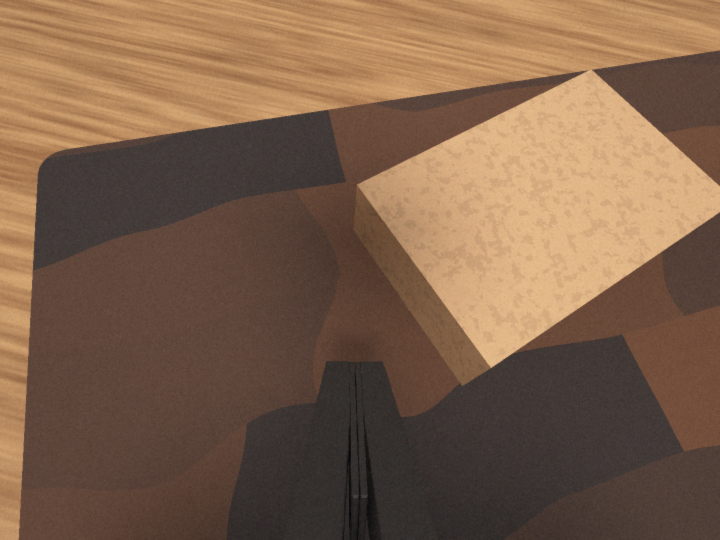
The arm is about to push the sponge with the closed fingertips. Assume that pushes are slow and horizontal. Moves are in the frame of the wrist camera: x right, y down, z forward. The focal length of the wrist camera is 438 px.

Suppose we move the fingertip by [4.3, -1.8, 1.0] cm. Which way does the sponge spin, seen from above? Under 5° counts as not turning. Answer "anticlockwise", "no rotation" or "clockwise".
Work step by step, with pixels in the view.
The push goes from [353, 384] to [513, 307].
In the view, it goes mostly right.
The center of mass is at [531, 216]. Projected to the push's height, it's at [539, 205].
The push's line passes below the center of mass.
Pushing right, below the center of mass, turns it counterclockwise.
Answer: anticlockwise
